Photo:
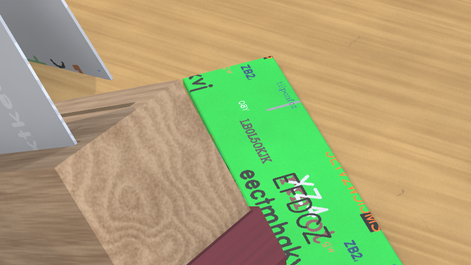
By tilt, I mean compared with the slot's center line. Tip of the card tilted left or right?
Right
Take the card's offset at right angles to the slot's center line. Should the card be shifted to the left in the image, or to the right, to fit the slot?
It should be shifted to the right.
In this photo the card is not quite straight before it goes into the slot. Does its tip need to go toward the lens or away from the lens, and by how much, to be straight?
Toward the lens, 22°
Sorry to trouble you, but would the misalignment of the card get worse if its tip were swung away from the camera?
Yes
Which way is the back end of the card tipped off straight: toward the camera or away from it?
The back end is tipped toward the camera.
